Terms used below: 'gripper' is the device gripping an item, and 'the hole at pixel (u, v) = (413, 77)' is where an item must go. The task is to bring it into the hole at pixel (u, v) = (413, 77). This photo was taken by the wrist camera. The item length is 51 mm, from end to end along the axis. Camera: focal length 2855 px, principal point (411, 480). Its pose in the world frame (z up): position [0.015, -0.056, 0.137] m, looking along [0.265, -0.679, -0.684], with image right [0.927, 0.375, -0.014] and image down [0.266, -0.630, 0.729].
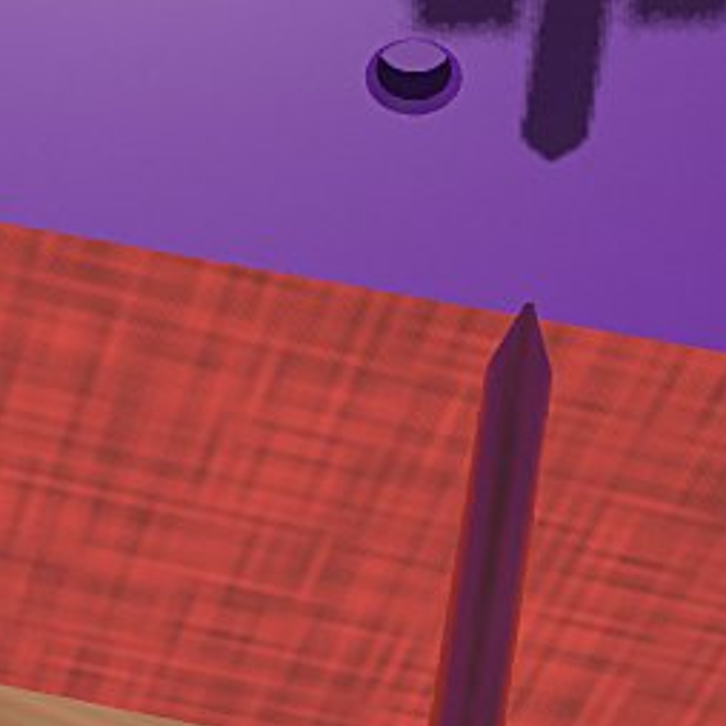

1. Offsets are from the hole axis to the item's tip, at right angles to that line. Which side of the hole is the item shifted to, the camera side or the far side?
The far side, 8.3 mm.

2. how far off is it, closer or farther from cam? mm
farther, 8.3 mm

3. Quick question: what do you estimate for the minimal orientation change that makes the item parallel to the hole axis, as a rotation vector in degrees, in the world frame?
[-2, 6, 0]

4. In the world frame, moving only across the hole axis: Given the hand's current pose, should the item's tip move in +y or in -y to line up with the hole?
+y

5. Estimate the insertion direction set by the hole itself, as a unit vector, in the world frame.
[0.00, 0.00, -1.00]

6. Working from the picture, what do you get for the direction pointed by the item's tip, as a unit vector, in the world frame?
[0.11, 0.04, -0.99]

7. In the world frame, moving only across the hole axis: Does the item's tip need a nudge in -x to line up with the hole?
Yes

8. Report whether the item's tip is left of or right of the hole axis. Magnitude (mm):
5.8 mm right

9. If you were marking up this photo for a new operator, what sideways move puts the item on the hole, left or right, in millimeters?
Left, 5.8 mm

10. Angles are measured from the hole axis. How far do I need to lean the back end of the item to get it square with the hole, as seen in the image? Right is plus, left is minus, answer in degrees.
7°

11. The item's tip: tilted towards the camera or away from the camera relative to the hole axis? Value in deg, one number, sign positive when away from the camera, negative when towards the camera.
0
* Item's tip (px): (529, 306)
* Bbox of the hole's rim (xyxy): [375, 47, 451, 107]
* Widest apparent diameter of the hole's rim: 76 px
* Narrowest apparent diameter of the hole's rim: 60 px
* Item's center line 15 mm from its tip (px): (496, 525)
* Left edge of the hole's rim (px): (375, 77)
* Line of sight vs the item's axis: 43 deg
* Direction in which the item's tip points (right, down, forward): [0.13, -0.72, 0.68]
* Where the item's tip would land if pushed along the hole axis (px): (527, 201)
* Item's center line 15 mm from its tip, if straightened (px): (533, 527)
